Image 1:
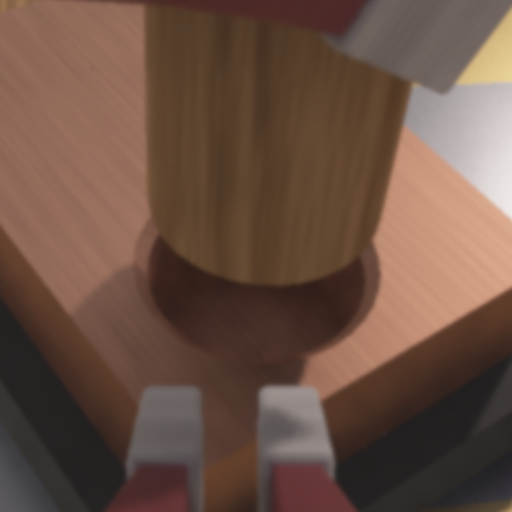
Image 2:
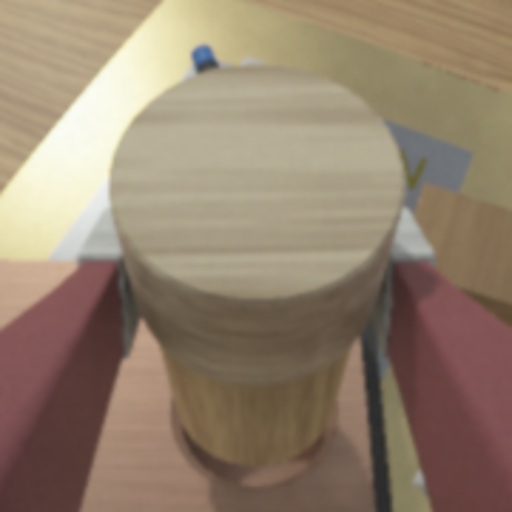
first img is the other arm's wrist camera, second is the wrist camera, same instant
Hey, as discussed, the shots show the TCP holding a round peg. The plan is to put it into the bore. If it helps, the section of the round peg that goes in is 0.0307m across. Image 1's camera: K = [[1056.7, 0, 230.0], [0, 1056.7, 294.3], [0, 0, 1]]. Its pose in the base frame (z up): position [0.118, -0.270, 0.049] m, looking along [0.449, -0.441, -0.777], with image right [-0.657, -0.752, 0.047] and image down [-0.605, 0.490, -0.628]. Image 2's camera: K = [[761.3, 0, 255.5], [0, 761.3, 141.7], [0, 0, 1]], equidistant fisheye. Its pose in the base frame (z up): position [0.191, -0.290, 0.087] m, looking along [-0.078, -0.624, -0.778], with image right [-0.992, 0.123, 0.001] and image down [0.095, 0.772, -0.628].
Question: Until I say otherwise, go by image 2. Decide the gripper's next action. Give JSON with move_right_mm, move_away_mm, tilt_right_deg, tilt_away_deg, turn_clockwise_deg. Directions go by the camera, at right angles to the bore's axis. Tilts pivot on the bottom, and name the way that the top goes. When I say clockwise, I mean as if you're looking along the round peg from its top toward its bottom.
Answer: {"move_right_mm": -0.1, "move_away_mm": 0.0, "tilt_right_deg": 0, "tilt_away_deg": 0, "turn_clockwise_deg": 0}
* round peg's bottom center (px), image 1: (265, 194)
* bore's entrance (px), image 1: (257, 262)
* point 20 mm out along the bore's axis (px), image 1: (268, 158)
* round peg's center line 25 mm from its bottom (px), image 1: (281, 37)
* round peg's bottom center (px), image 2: (255, 388)
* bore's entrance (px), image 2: (254, 411)
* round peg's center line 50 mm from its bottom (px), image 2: (255, 256)
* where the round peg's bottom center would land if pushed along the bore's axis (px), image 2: (255, 411)
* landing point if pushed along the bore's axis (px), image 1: (258, 262)
